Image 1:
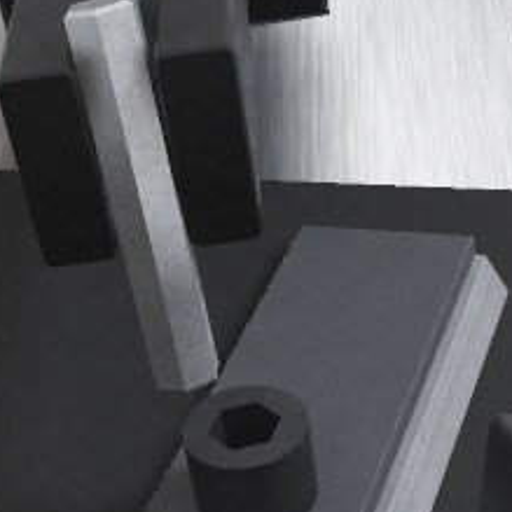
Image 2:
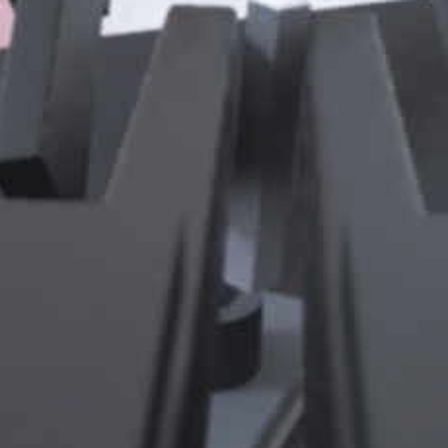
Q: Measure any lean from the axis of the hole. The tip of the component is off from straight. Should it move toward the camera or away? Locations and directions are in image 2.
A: toward
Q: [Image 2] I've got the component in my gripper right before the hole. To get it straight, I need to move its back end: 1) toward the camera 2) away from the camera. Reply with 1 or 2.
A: 2
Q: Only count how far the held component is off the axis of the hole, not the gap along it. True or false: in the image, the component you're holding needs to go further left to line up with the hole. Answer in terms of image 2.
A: True
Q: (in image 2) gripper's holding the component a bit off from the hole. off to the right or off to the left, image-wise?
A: to the right
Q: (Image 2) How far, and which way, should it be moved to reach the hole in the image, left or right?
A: 5.5 mm left
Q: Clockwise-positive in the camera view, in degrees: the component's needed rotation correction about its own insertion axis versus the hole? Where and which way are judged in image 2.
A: 21°
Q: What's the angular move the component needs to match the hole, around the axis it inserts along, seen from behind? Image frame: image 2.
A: 21 degrees clockwise
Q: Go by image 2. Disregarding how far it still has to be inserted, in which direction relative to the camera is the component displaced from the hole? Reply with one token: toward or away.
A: toward
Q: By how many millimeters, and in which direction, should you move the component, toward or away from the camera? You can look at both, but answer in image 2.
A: 3.6 mm away from the camera
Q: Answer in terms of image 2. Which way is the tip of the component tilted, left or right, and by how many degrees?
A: Left, 3 degrees
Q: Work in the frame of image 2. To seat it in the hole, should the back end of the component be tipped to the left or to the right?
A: left
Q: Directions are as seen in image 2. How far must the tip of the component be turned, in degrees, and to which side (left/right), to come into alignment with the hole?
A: 3 degrees, right
